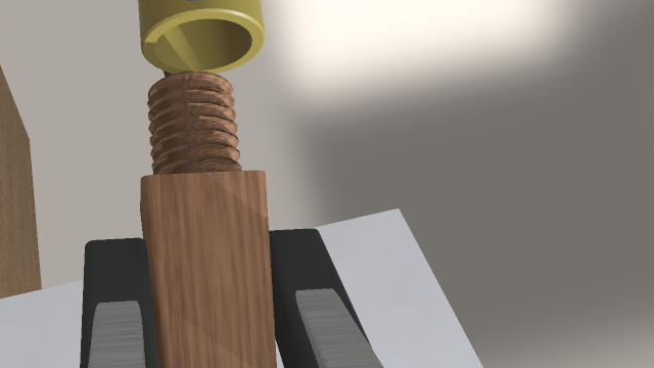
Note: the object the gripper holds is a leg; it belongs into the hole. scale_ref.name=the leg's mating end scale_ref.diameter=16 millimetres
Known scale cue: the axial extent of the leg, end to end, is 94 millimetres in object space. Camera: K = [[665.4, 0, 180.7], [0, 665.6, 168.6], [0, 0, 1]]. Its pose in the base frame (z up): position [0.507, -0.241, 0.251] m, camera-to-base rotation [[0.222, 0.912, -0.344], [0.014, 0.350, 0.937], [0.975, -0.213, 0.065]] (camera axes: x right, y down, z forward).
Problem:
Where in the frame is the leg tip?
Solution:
[189, 90]
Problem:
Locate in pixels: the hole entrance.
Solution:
[203, 46]
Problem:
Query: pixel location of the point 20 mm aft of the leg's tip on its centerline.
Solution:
[198, 194]
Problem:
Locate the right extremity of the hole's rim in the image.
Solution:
[252, 41]
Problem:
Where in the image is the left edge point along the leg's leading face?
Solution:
[150, 94]
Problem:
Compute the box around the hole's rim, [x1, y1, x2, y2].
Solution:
[154, 18, 252, 70]
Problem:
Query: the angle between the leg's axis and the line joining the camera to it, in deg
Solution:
63
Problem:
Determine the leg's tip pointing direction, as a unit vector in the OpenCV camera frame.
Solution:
[-0.07, -0.93, 0.35]
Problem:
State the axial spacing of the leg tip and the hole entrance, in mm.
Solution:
6
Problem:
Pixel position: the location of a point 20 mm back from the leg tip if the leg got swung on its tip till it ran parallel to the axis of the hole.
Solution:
[198, 194]
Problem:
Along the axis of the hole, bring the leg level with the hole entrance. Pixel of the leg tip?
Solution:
[187, 61]
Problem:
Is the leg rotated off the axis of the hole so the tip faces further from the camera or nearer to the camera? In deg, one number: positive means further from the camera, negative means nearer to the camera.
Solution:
0
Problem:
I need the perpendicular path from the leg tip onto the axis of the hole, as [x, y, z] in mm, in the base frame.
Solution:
[0.4, -4.8, 2.9]
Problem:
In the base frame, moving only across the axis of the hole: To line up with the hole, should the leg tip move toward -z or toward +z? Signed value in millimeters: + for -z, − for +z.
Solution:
-3
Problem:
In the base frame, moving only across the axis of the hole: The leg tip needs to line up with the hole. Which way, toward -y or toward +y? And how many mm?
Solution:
5 mm -y
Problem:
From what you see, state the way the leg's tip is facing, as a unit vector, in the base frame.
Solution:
[-0.99, 0.00, 0.15]
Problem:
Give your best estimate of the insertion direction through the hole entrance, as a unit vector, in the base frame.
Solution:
[-0.99, 0.00, 0.15]
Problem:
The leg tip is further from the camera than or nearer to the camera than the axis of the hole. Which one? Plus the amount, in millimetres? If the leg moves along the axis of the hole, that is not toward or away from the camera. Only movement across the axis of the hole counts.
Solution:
5 mm further
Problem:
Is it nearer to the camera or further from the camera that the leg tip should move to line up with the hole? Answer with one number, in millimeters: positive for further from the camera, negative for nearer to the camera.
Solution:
-5
